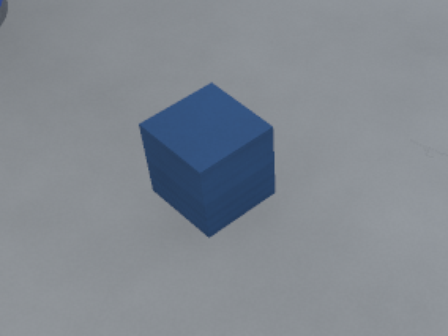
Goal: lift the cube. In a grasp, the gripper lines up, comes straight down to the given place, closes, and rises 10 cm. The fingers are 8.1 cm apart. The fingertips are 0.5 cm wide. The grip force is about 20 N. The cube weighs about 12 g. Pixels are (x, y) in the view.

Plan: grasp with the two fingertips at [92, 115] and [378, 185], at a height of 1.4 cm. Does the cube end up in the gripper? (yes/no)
yes
